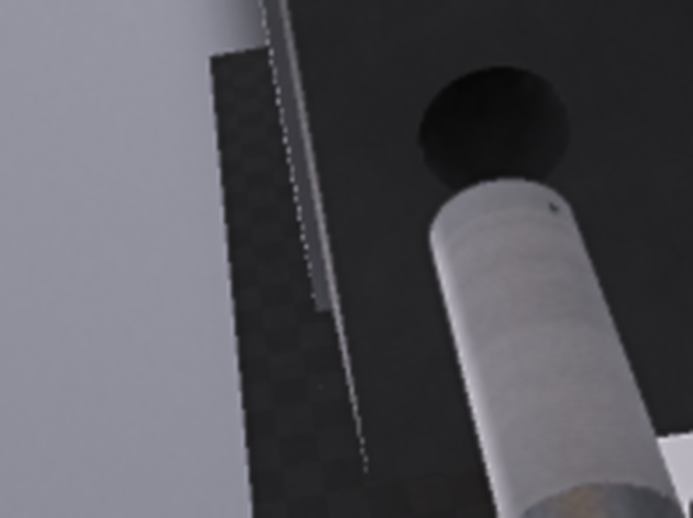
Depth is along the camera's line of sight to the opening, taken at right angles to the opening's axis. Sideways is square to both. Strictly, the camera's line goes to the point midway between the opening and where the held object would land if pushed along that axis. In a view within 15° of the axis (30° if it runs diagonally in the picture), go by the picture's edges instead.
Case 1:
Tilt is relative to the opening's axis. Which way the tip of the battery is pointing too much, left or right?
It points too much to the right.

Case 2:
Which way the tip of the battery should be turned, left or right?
It should be turned to the left.

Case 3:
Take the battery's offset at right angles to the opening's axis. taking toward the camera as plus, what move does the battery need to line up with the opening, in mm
+1.3 mm

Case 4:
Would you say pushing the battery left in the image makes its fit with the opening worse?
Yes

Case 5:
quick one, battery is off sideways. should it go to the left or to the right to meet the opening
to the right

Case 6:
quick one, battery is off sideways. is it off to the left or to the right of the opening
to the left

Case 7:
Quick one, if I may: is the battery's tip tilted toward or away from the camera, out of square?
Toward
